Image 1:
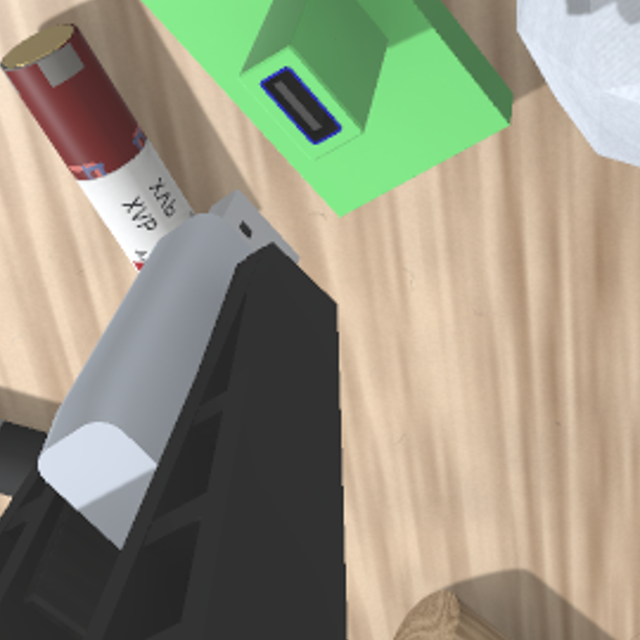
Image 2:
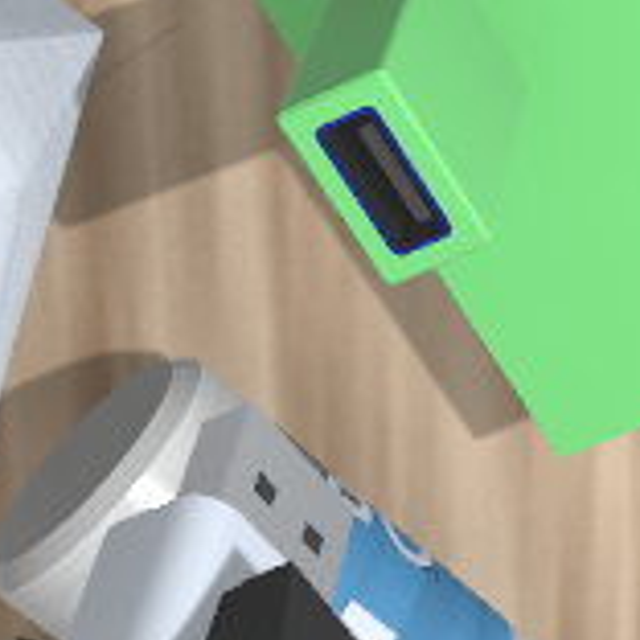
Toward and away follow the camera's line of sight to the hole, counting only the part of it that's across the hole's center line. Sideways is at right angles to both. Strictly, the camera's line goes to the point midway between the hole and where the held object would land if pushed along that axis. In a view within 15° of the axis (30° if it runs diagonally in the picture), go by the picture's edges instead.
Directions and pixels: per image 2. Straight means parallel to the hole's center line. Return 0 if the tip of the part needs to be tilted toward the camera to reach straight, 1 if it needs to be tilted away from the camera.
1

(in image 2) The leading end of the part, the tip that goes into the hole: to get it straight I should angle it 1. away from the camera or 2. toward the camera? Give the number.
1

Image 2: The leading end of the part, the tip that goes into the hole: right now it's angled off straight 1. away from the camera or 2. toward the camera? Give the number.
2

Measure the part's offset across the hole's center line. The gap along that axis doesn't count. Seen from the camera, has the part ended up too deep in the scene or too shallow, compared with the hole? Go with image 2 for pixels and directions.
Too deep

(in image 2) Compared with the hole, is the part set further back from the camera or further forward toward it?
Further back
